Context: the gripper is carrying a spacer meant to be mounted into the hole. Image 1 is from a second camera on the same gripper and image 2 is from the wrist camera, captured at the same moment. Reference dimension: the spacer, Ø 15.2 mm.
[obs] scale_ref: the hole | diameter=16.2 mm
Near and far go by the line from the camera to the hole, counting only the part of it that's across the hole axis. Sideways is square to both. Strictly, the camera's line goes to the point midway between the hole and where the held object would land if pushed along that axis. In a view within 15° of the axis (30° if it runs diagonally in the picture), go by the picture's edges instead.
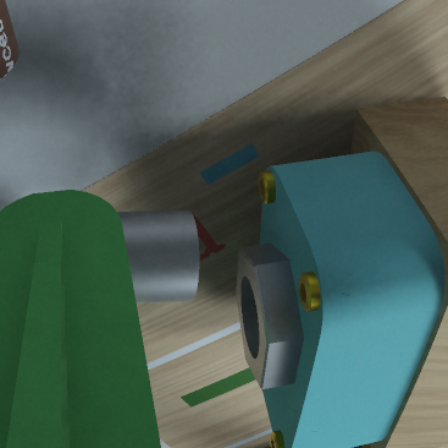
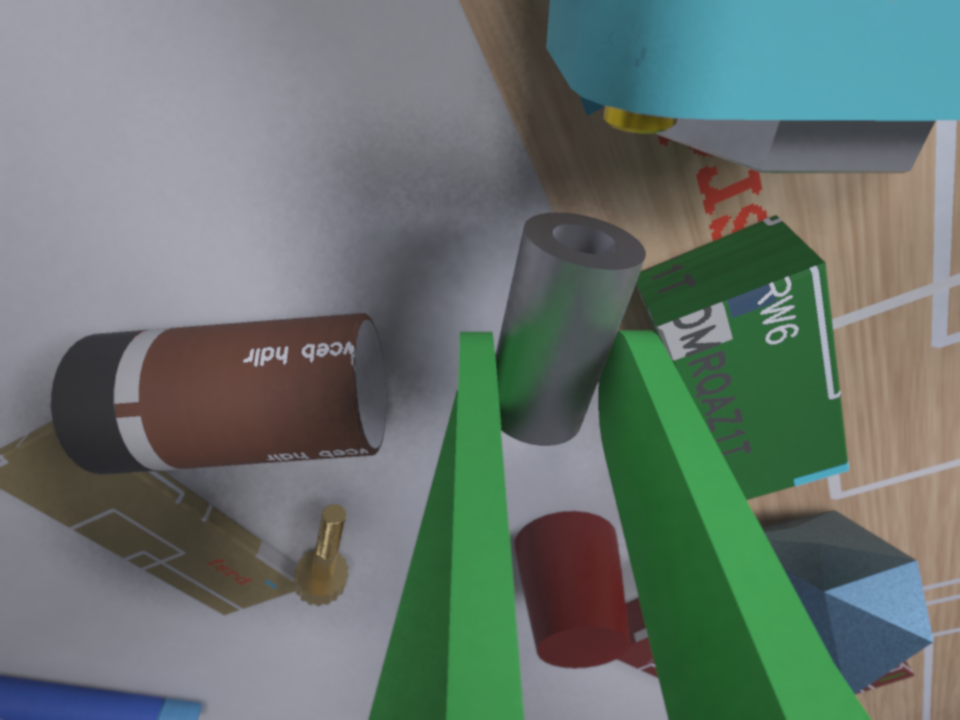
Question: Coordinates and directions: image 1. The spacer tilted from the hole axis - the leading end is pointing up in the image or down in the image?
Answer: Down

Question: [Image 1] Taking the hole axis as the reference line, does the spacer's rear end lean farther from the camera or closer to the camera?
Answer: Closer

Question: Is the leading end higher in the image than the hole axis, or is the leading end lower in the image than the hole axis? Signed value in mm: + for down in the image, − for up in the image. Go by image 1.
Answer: -12.5

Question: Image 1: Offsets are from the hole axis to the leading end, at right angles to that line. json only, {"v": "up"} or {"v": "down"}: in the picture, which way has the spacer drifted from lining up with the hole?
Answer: {"v": "up"}

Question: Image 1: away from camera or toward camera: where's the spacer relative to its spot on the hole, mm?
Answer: toward camera, 16.2 mm

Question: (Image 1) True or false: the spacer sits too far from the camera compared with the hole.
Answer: False
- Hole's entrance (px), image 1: [249, 317]
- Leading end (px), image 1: [188, 255]
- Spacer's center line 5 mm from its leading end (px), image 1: [159, 256]
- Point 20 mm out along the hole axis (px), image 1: [146, 331]
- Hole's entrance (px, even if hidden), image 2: [777, 134]
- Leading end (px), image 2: [584, 238]
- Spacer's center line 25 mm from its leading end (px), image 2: [539, 391]
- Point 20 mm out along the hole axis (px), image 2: [725, 288]
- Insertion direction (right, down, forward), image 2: [0.01, -0.78, -0.63]
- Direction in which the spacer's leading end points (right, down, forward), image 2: [0.16, -0.78, -0.60]
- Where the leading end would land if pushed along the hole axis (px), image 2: [599, 138]
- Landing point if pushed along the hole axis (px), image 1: [258, 245]
